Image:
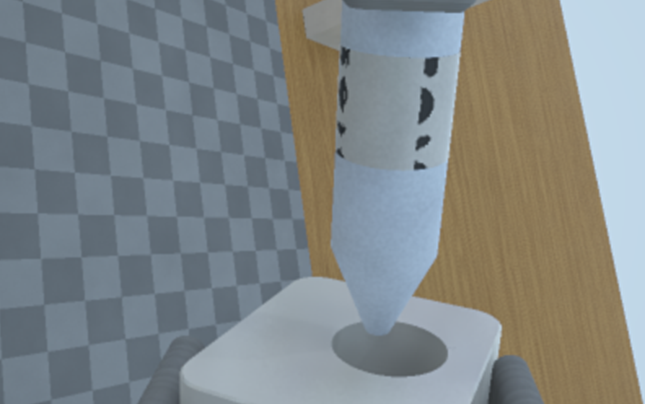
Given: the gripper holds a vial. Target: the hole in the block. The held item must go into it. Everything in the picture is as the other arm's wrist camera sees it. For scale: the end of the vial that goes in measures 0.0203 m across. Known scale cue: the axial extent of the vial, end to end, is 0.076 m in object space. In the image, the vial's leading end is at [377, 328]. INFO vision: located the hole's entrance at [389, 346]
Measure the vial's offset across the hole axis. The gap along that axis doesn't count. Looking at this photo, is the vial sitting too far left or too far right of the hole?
It's sitting too far left.

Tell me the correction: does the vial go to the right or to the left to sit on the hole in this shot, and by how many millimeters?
To the right, 3 millimeters

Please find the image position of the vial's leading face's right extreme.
[390, 329]

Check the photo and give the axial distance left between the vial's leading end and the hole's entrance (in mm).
3 mm

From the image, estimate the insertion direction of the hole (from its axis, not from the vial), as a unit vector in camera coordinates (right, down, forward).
[-0.06, 0.97, 0.25]

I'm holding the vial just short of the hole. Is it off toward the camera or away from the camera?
It's off away from the camera.

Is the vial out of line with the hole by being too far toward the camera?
No

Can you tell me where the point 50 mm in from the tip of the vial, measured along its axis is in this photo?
[396, 82]

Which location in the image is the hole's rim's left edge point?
[331, 340]

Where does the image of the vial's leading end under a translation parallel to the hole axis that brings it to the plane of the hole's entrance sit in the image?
[376, 340]

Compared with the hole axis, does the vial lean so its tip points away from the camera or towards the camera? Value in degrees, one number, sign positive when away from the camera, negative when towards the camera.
7

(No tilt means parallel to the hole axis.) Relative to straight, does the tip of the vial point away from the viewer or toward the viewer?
away
